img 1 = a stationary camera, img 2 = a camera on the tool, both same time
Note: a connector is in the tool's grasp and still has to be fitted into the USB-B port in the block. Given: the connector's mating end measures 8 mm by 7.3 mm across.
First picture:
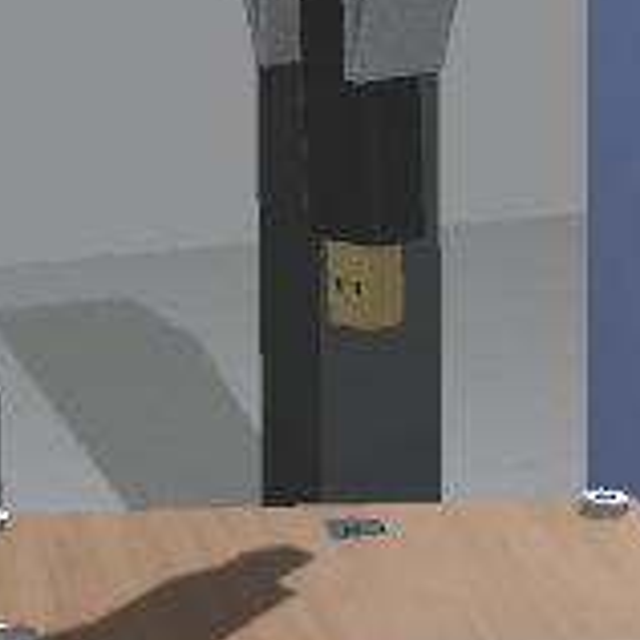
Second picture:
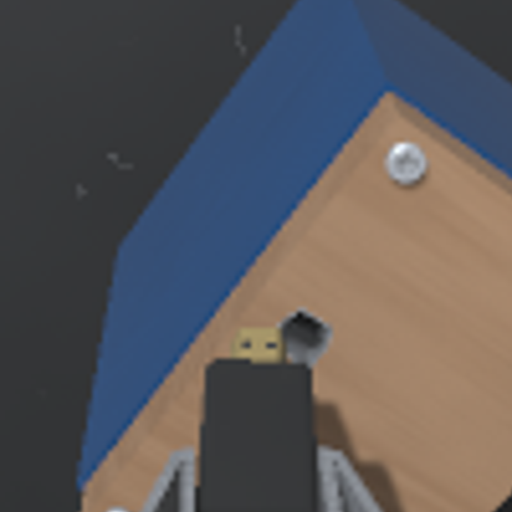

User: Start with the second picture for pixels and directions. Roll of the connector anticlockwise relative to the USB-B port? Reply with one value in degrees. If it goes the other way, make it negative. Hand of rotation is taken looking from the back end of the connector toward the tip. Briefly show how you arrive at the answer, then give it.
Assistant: Across its tip, its midline runs from [231, 348] to [285, 349]
Matched to the USB-B port, that would run from [236, 334] to [280, 362]
So it's rolled about 34° anticlockwise
Answer: 34
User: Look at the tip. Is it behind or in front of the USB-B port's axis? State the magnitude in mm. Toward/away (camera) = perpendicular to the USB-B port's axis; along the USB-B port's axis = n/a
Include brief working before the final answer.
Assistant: The second picture: tip at [258, 348], USB-B port at [302, 337]
The first picture: tip at [369, 322], USB-B port at [355, 527]
Let g be the gap along the axis, d the offset away from the second picture's camera, and s the offset to the right in the second picture
s ≈ -7.0 mm
In the second picture it looks 1.0 mm out along the axis: 0.46 g + 0.89 d + 0.03 s = 1.0
In the first picture it looks 28.0 mm out along the axis: 0.96 g - 0.22 d - 0.19 s = 28.0
Solving: g = 25.1 mm, d = -11.6 mm
Answer: 11.6 mm in front
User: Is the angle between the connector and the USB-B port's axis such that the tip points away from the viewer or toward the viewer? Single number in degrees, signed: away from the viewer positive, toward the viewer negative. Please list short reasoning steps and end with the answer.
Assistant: Tip at [258, 348]
30 mm back along its center line: [257, 460]
If it were straight, that would be at [263, 458]
The difference has a component of 1.9 px away from the viewer
At about 6.66 px/mm, that's 1.9 / 6.66 = 0.3 mm
Its back end leans asin(0.3 / 30) = 1° that way, so its tip points toward the viewer
Answer: -1
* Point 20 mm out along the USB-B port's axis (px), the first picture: [354, 383]
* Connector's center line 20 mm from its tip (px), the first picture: [364, 180]
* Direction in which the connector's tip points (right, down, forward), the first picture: [0.06, 0.99, 0.11]
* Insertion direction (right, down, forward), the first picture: [0.03, 0.99, 0.13]
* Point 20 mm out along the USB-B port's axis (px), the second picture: [309, 396]
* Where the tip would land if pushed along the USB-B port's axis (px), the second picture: [254, 277]
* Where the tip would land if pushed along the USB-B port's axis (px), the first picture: [371, 499]
